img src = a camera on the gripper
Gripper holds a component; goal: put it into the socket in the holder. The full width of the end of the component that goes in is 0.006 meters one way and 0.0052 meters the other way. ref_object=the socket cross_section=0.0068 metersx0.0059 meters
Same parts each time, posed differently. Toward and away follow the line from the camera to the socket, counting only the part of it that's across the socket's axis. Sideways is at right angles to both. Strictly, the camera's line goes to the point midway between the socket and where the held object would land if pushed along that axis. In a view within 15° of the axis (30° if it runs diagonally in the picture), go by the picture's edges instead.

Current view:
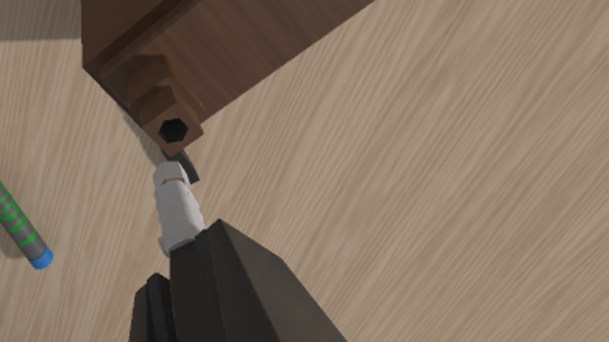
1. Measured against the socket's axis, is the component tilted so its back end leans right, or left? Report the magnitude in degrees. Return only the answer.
0 deg
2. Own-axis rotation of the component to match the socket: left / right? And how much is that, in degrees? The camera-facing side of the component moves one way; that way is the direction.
left, 9 deg
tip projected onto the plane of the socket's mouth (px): (153, 112)
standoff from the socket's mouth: 0.0226 m

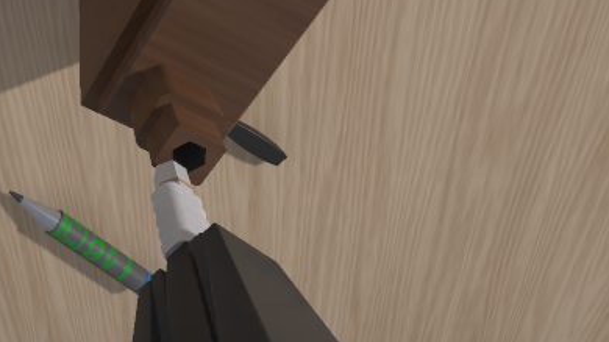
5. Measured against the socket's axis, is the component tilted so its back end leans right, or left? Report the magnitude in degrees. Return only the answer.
0 deg
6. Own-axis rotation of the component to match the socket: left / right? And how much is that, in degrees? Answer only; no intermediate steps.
left, 10 deg
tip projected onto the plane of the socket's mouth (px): (167, 167)
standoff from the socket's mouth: 0.0020 m

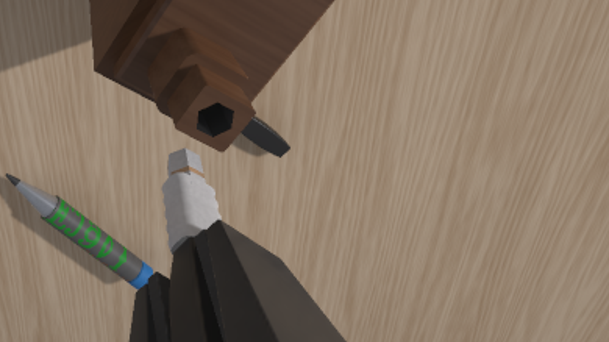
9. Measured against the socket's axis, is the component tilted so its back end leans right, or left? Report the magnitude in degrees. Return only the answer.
left, 5 deg
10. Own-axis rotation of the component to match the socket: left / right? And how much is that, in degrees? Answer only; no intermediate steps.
left, 1 deg
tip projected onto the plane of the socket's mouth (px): (182, 159)
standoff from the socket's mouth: 0.0004 m

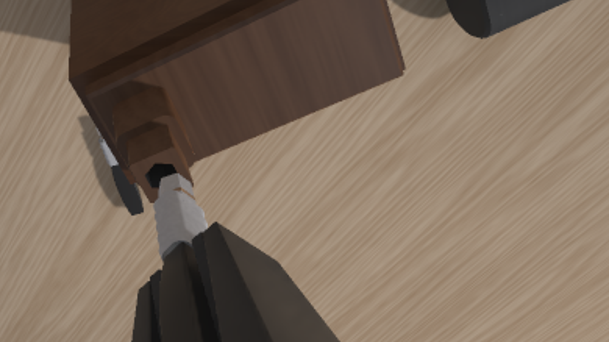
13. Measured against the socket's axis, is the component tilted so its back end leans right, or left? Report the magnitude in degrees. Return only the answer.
left, 2 deg
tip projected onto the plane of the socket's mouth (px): (168, 165)
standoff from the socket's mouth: 0.0070 m

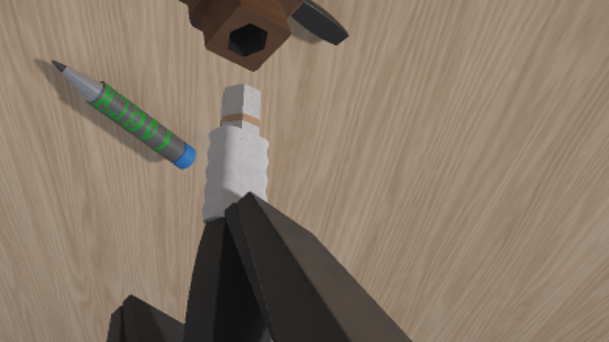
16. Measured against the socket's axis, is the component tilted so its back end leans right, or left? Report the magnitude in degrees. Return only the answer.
left, 12 deg
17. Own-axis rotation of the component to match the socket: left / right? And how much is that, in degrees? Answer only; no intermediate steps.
0 deg
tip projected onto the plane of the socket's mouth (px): (233, 55)
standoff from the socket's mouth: 0.0097 m

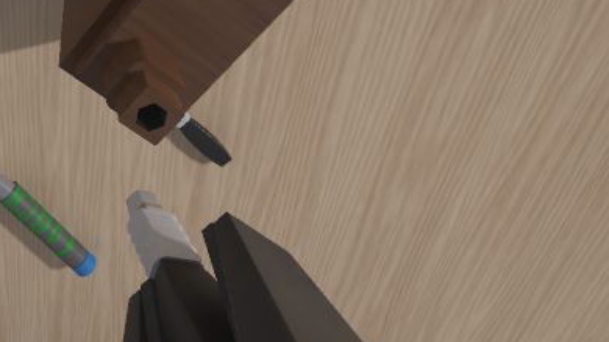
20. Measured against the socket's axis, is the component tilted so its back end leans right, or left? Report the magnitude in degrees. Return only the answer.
right, 10 deg
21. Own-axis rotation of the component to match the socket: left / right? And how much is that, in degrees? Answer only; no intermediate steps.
right, 21 deg
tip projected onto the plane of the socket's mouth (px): (132, 153)
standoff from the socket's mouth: 0.0167 m

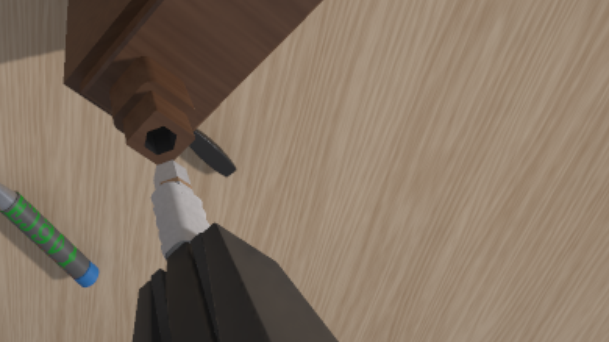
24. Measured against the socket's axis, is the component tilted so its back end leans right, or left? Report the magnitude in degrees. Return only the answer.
0 deg
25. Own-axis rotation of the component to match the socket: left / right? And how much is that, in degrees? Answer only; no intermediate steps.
0 deg
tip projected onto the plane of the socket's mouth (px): (160, 140)
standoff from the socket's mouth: 0.0111 m

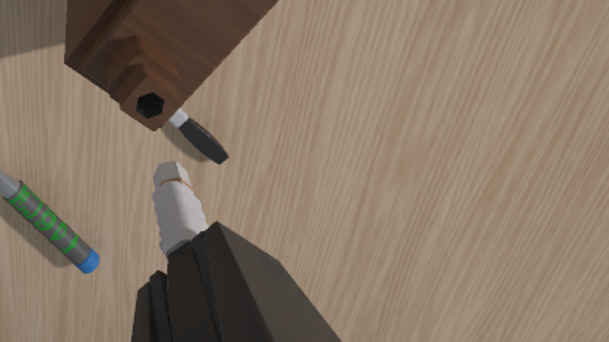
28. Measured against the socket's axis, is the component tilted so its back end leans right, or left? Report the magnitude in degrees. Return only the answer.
0 deg
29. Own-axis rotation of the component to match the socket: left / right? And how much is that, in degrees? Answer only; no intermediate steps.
left, 9 deg
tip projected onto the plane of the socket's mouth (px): (150, 106)
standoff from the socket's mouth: 0.0266 m
